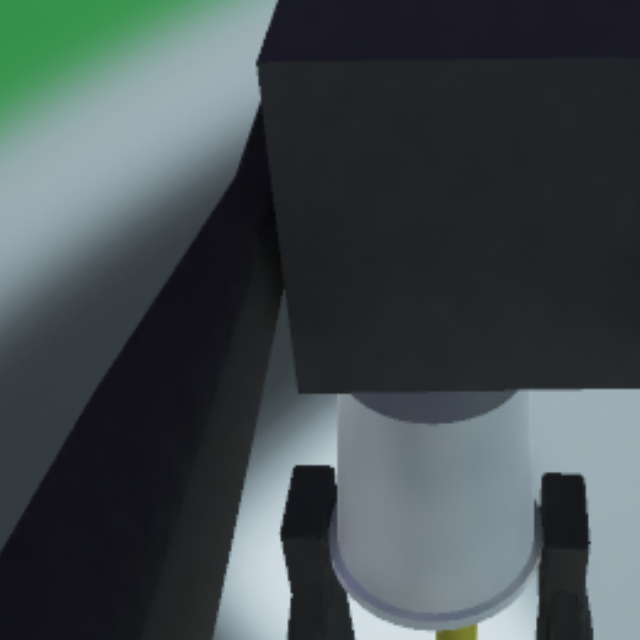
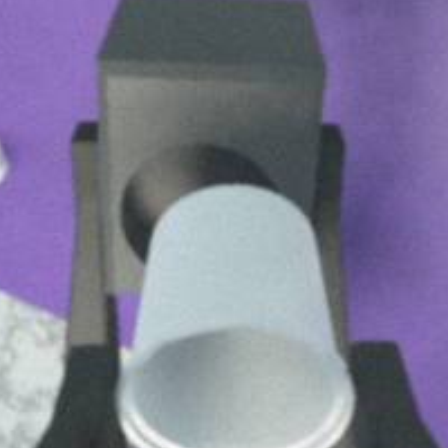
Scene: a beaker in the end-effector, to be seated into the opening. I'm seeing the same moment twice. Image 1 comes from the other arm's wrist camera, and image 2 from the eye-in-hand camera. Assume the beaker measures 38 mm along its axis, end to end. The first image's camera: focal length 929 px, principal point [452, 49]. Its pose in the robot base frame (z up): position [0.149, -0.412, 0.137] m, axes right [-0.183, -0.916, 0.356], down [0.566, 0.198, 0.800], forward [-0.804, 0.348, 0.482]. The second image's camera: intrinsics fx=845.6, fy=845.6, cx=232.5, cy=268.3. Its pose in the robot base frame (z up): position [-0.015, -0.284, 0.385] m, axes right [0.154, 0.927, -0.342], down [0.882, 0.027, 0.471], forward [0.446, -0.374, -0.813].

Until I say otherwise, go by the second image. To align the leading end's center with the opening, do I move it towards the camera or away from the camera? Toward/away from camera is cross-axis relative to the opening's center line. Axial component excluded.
away

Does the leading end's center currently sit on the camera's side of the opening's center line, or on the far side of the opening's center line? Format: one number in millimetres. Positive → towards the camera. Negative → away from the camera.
3.0

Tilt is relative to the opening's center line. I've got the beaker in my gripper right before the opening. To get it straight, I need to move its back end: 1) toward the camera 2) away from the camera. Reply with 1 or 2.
1

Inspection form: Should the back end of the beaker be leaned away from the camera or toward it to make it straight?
The back end should be leaned 9° toward the camera.

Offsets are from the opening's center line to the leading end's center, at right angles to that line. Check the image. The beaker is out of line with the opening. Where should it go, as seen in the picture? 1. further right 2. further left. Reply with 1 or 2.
2

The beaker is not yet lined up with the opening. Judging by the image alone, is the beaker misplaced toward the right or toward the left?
Toward the right
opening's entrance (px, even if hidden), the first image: [476, 284]
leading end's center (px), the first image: [434, 355]
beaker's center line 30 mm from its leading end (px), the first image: [435, 496]
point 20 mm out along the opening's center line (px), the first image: [475, 376]
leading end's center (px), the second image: [233, 251]
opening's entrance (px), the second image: [200, 217]
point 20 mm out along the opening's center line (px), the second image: [198, 268]
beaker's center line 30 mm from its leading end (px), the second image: [234, 368]
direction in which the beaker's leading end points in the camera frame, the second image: [-0.01, -0.67, 0.74]
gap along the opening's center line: 18.3 mm
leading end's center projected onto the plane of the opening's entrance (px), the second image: [232, 206]
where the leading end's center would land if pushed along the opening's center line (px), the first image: [432, 270]

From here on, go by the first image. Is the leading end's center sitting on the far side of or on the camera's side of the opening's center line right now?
far side

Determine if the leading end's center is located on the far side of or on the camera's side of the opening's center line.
far side
